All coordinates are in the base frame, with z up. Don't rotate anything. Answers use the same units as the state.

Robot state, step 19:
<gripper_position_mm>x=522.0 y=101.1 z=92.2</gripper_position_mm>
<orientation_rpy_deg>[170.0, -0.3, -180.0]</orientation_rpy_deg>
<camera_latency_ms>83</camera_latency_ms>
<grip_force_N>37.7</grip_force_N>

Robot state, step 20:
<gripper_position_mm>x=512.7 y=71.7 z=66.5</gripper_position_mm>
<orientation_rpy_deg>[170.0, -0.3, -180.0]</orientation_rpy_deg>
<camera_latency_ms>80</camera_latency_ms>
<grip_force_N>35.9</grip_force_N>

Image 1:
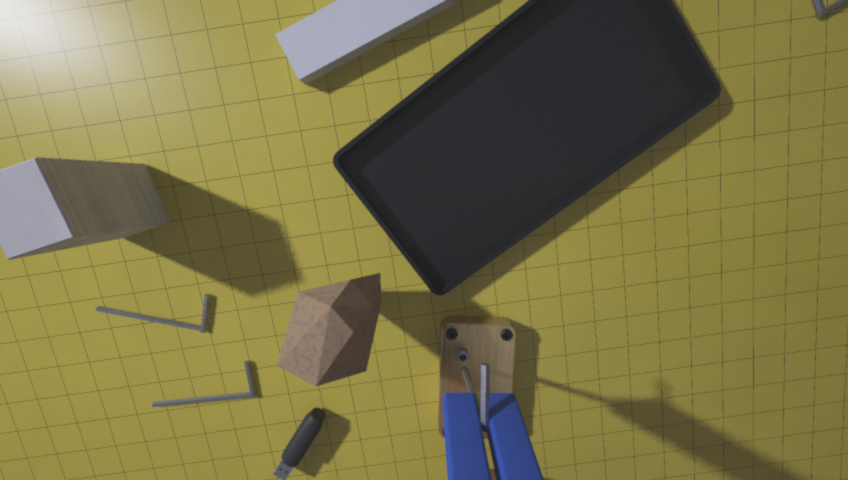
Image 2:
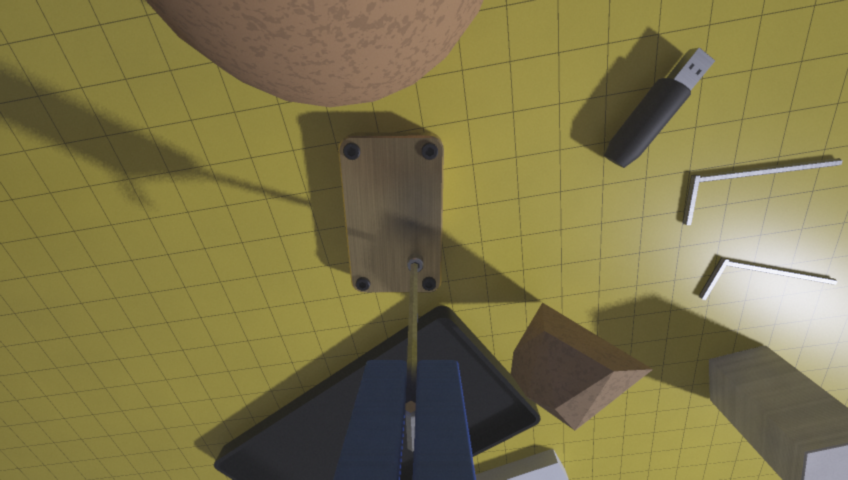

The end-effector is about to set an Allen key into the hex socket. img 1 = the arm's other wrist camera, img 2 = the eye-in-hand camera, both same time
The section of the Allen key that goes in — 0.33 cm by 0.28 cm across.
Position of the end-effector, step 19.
x=522.0 y=101.1 z=92.2
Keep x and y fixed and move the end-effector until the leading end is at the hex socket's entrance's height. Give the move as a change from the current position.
x=0.0 y=0.0 z=-5.7
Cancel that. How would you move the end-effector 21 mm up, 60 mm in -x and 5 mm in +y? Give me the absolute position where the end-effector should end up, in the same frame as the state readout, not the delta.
x=452.7 y=76.7 z=87.5
